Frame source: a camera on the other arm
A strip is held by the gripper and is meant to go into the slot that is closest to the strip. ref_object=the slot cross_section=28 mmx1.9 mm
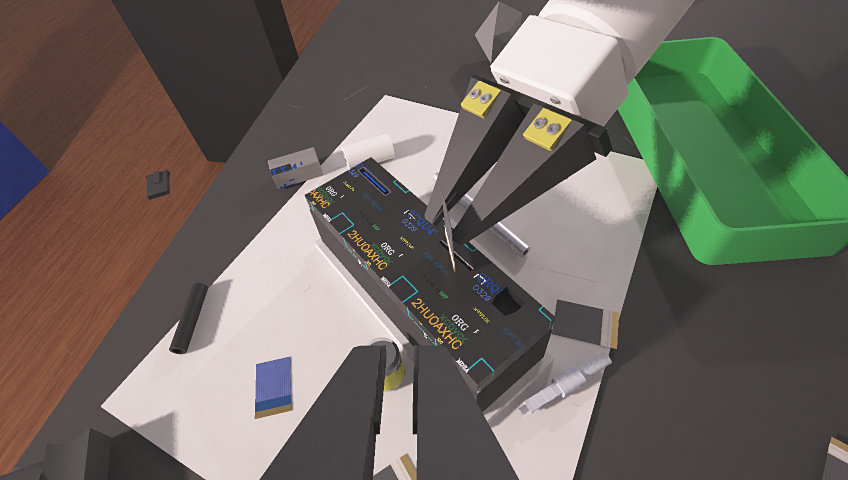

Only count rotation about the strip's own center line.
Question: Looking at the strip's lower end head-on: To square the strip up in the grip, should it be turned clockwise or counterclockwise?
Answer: Clockwise
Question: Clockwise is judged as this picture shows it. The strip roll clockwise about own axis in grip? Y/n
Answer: Yes
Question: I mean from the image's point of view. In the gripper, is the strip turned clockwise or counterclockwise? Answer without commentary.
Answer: Clockwise
